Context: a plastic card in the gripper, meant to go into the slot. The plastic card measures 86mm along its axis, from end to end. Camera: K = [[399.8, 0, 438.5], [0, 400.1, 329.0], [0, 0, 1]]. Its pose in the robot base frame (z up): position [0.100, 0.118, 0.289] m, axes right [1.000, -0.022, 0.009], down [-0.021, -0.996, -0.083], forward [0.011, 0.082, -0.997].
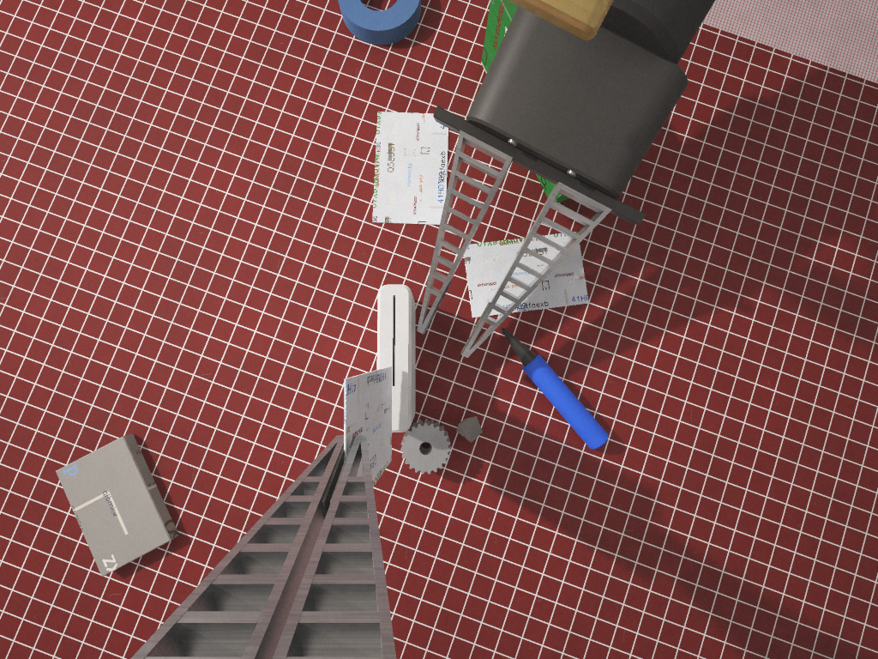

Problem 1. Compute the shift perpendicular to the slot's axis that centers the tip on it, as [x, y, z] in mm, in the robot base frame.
[1.8, 42.4, 0.0]
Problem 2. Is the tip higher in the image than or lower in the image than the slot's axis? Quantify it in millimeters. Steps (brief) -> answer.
Tip at (391, 412), slot at (393, 340)
Gap along the axis ≈ 3.9 mm
Pushed straight in, it lands at (391, 412)
Its miss has a component of 71.8 px down in the image
Scale that way ≈ 1.69 px/mm
Offset = 71.8 / 1.69 = 42.5 mm
=> 42.5 mm lower
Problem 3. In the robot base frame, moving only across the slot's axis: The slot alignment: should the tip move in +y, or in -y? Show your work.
Move right ≈ 0.8 mm, along [1.00, -0.02, 0.00]
Move down in the image ≈ -42.4 mm, along [-0.02, -1.00, 0.00]
y: 0.8 × -0.02 + -42.4 × -1.0 = 42.4 mm
=> +y
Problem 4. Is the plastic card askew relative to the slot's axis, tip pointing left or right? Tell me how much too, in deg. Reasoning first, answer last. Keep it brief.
Tip at (391, 412)
50 mm back along its center line: (369, 431)
If it were straight, that would be at (379, 426)
The difference has a component of 9.6 px left
At about 2.19 px/mm, that's 9.6 / 2.19 = 4.4 mm
Its rear end leans asin(4.4 / 50) = 5° that way, so its tip points right
=> 5° right
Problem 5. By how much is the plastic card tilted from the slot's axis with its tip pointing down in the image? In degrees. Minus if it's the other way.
-3
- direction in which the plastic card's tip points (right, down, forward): [0.08, 0.04, 1.00]
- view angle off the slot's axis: 7°
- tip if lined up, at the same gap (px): (393, 339)
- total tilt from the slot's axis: 6°
